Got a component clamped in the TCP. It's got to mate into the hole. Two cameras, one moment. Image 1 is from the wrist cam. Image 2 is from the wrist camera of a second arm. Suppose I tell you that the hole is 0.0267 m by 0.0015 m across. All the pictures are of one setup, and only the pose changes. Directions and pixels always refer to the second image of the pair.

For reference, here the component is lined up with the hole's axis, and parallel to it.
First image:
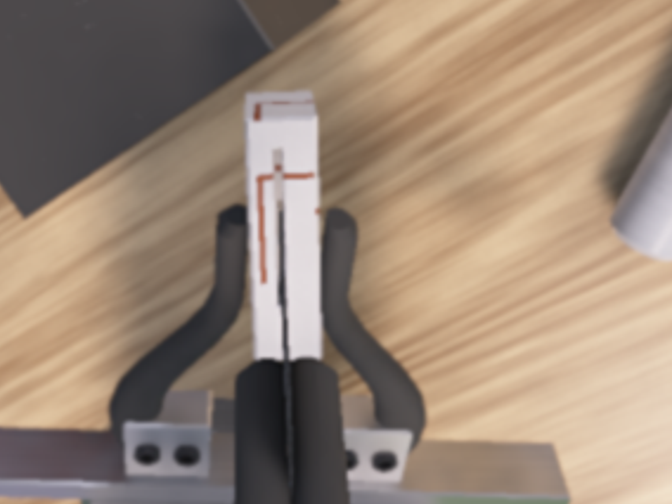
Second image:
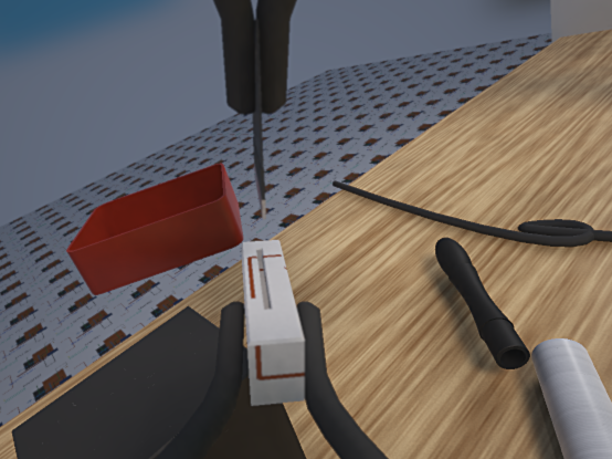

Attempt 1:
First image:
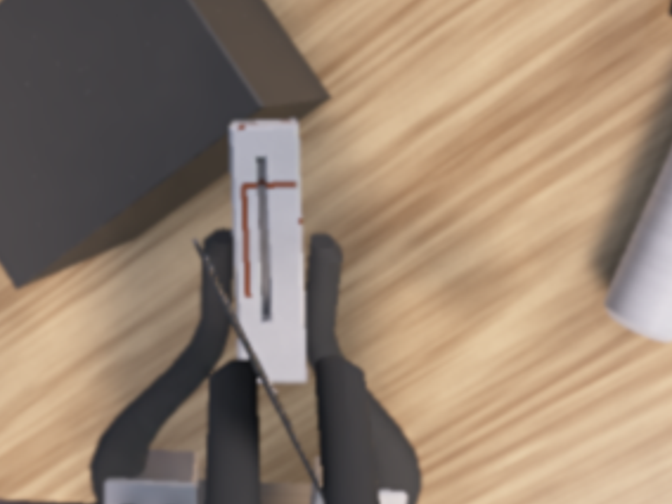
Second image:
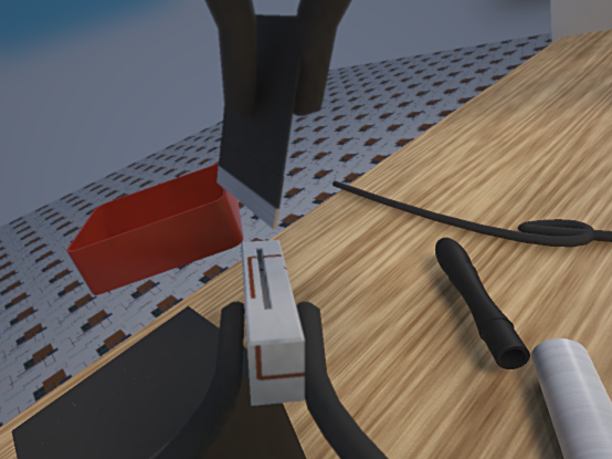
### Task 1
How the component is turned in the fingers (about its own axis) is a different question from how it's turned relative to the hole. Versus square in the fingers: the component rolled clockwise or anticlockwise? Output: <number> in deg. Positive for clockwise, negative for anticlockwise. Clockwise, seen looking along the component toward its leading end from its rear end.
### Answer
-24.5

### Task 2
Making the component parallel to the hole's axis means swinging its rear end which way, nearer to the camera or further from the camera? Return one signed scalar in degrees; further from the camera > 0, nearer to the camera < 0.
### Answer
-1.0

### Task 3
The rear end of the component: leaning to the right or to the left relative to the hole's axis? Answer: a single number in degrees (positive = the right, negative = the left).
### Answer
9.0
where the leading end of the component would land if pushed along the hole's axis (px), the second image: (248, 292)
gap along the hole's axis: 0.0218 m

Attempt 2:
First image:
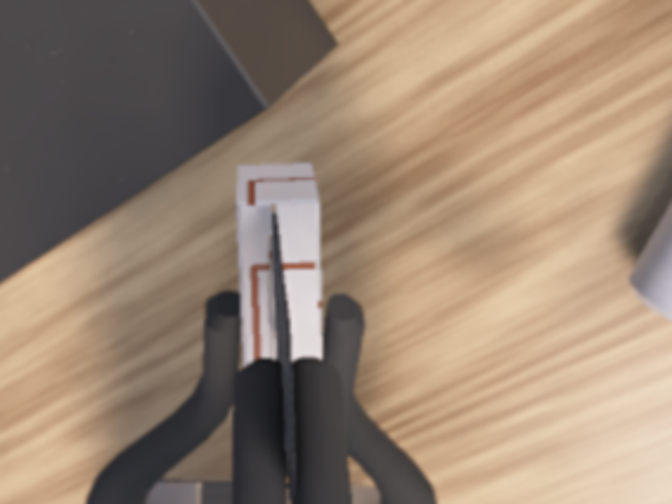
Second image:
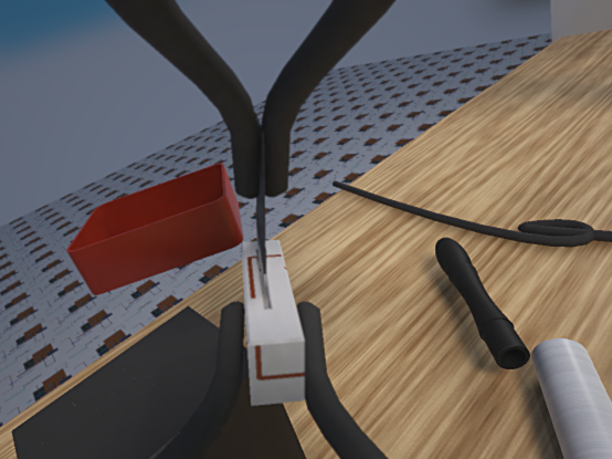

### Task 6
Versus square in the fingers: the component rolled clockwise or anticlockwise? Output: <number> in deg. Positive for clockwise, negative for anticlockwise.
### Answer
0.0

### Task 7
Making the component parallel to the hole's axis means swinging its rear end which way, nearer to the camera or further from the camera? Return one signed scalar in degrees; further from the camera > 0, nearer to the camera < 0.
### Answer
-1.2

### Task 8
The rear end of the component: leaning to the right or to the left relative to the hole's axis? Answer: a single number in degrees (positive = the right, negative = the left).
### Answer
1.1
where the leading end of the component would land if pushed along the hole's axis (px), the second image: (261, 263)
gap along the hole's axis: 0.0006 m

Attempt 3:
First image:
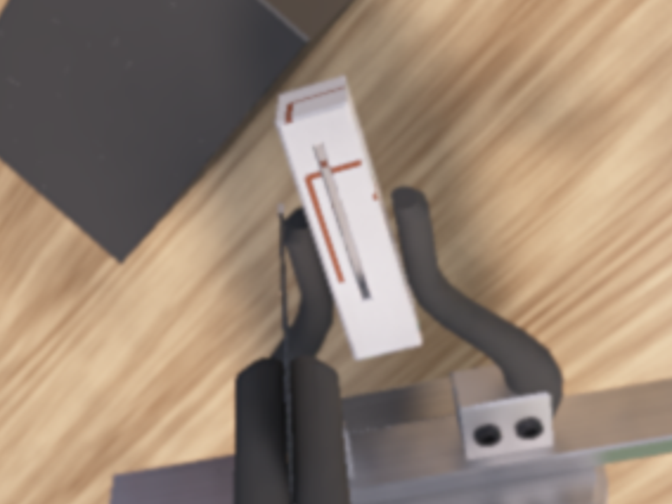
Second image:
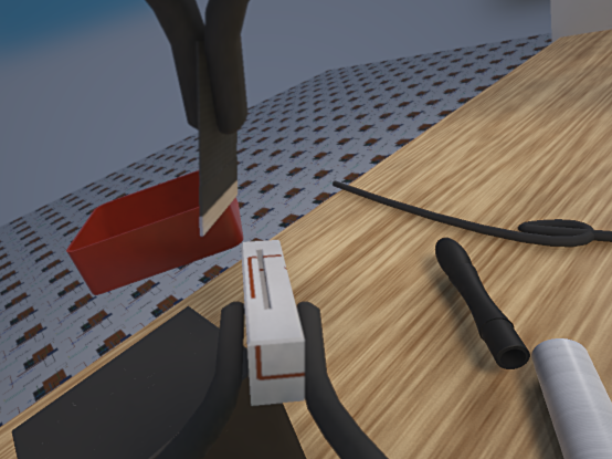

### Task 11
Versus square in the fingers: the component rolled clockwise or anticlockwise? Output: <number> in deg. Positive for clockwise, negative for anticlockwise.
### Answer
0.1

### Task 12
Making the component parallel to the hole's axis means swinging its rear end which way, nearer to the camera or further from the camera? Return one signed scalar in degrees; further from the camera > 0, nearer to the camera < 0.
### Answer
-2.3

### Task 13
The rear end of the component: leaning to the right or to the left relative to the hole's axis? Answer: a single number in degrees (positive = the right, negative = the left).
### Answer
4.0
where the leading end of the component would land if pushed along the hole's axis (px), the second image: (226, 277)
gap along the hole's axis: 0.0170 m

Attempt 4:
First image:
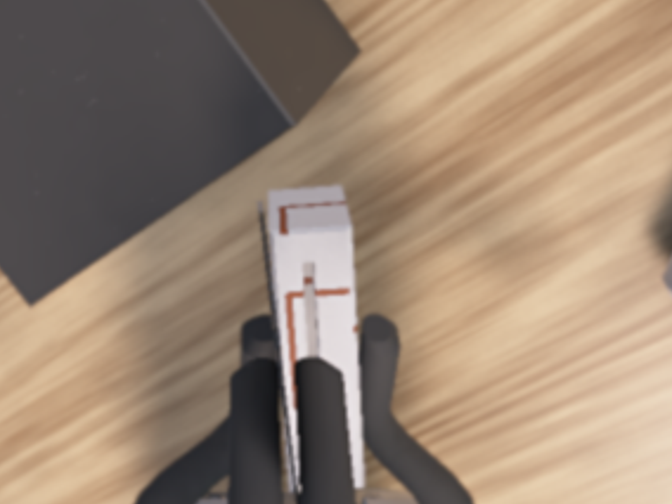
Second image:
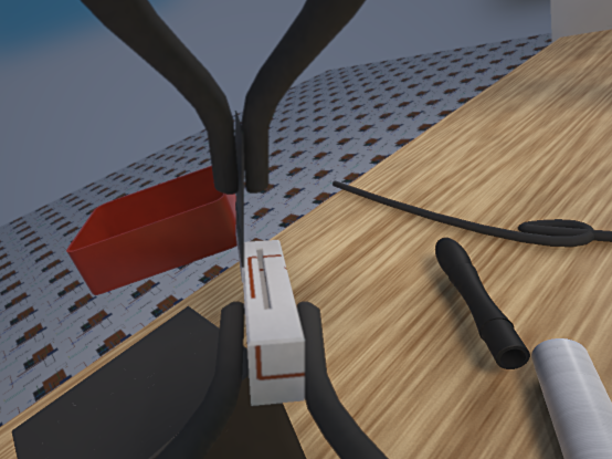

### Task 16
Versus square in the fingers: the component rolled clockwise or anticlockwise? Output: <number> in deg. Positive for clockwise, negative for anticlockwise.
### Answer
-4.3

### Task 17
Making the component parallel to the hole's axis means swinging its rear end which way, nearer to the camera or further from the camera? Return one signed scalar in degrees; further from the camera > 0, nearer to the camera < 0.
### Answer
-0.1

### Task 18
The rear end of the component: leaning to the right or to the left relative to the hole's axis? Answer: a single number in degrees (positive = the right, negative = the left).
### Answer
2.9
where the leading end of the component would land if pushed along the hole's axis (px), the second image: (239, 256)
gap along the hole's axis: 0.0002 m

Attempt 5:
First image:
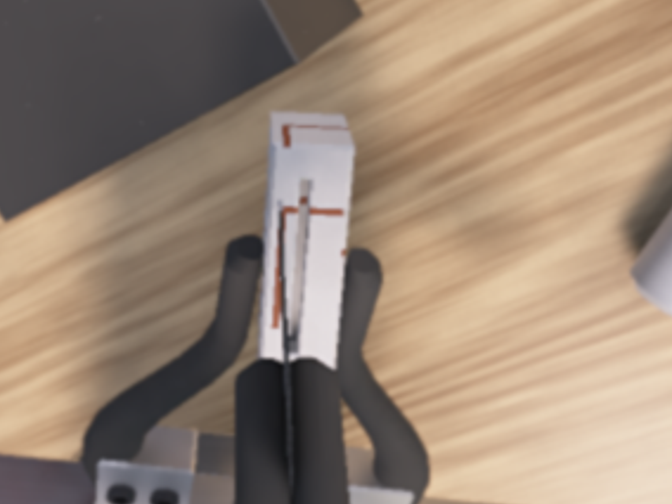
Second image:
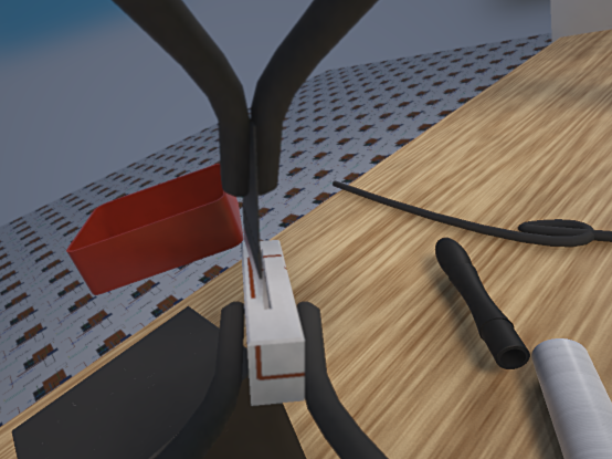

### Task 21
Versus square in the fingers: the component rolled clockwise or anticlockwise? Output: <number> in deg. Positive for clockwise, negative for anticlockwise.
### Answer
0.0

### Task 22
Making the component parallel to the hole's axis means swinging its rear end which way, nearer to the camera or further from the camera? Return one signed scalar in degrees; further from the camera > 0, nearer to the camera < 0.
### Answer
0.0

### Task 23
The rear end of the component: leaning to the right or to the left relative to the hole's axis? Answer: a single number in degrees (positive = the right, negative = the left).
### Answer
0.0
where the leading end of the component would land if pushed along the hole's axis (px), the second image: (253, 278)
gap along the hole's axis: 0.0038 m
